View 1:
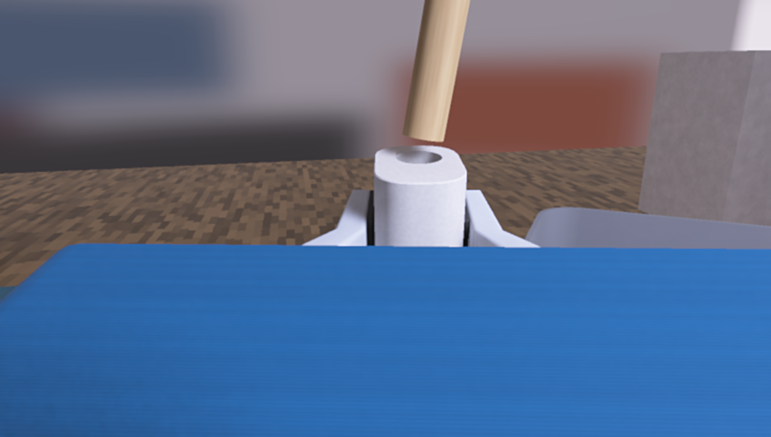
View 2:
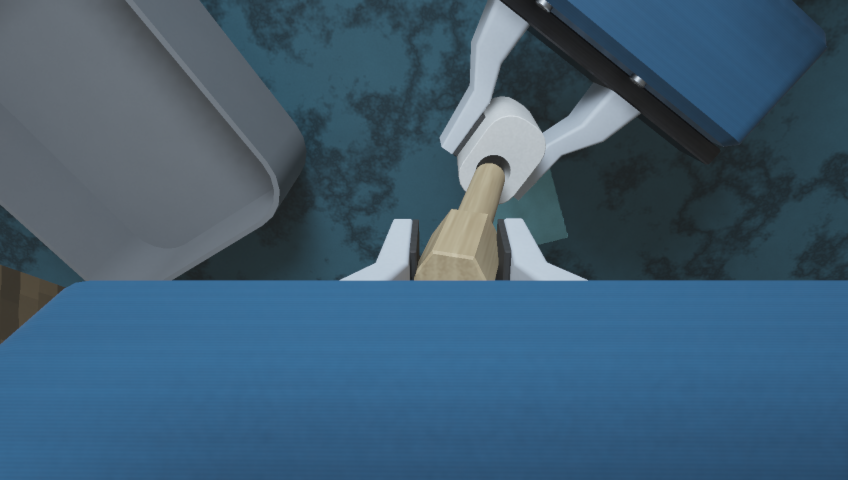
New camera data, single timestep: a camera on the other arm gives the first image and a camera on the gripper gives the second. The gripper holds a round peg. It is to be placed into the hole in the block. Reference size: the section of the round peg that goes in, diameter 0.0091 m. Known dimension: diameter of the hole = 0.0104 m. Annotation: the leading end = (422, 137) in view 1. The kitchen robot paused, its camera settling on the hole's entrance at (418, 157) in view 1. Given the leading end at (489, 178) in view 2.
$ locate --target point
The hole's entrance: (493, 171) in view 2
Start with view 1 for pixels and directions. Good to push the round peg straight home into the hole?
Not yet. Tilt the round peg's rear end 9° left and 8° to the near side, pivoting on its leading end. Move the round peg 1 mm left and 1 mm to the near side. Then guide it straight in.
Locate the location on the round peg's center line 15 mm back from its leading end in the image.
(435, 66)
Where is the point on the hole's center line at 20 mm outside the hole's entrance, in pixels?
(420, 62)
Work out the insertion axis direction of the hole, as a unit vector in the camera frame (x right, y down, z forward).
[0.01, 0.92, 0.39]
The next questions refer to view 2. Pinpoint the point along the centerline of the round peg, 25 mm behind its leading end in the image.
(476, 213)
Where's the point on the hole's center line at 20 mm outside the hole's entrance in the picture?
(499, 197)
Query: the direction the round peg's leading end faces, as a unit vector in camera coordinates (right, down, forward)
[0.23, -0.44, 0.87]
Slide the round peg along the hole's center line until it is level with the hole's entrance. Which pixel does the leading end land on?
(488, 173)
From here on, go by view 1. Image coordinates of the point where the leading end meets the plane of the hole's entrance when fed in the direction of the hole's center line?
(422, 155)
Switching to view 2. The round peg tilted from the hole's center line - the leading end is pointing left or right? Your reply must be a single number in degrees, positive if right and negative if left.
11
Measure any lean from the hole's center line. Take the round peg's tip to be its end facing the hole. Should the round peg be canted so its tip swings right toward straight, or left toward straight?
Left
